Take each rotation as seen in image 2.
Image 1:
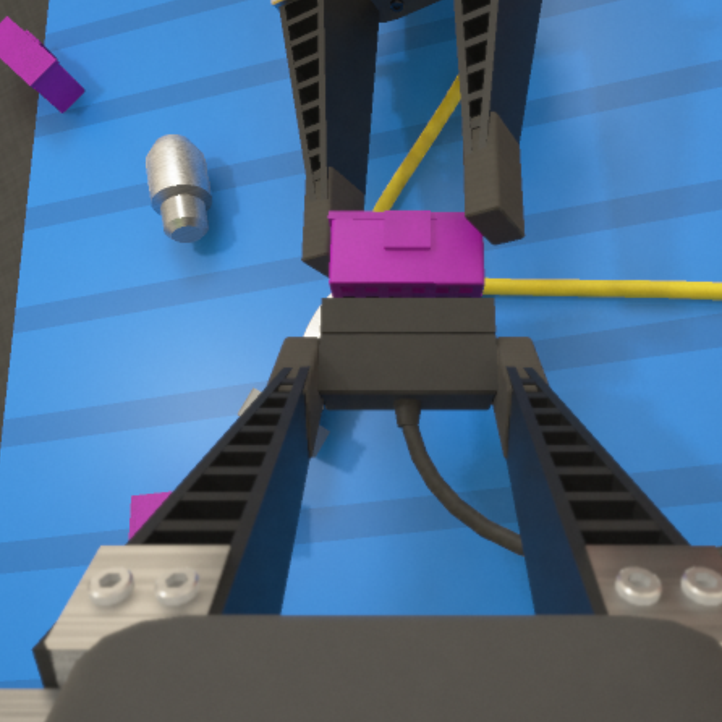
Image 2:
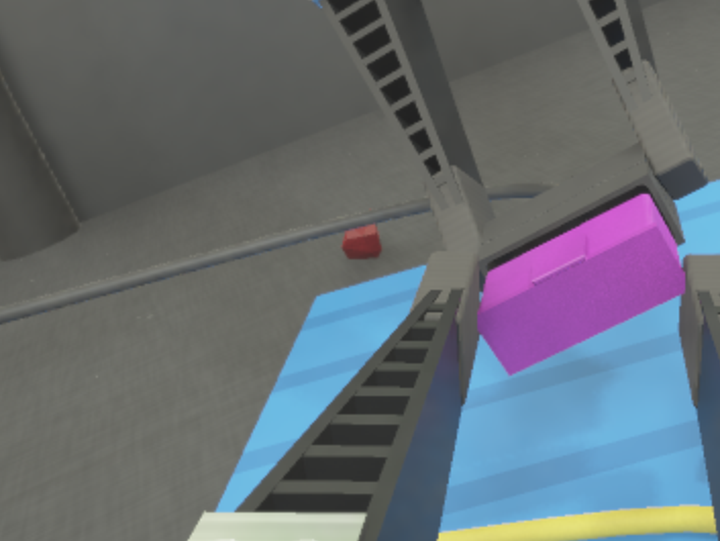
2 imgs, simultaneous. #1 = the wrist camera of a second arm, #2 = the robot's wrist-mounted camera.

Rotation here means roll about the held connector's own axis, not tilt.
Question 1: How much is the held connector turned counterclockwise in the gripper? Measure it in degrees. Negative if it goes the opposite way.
29
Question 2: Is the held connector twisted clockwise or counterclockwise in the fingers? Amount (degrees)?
29 degrees counterclockwise
